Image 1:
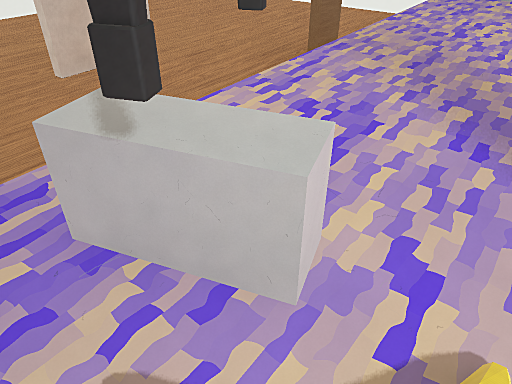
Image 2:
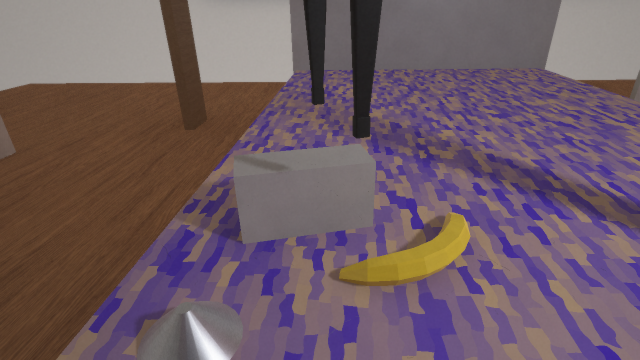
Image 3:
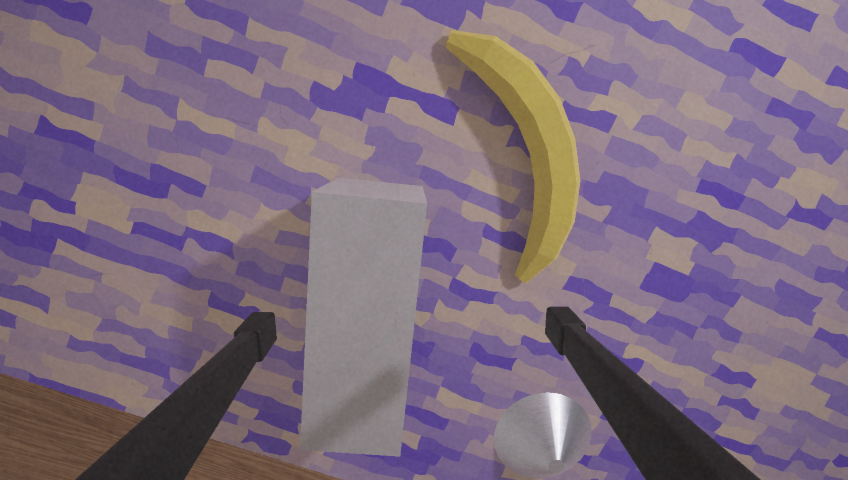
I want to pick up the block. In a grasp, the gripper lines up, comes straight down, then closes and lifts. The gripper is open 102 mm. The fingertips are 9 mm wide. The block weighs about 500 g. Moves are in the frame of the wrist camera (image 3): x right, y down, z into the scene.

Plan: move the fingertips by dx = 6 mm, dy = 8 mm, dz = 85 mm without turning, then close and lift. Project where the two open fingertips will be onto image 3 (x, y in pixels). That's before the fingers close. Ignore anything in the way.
(337, 310) and (513, 307)

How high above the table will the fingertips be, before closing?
42 mm

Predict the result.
A finger hits the block on the way in.

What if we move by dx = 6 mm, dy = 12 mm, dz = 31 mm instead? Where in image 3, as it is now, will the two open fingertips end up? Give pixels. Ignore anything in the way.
(312, 340) and (538, 335)

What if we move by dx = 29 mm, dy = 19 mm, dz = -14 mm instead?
(347, 391) and (641, 384)

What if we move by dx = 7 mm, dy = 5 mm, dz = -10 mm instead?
(287, 346) and (573, 340)

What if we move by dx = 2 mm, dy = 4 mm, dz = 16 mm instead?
(295, 327) and (539, 322)
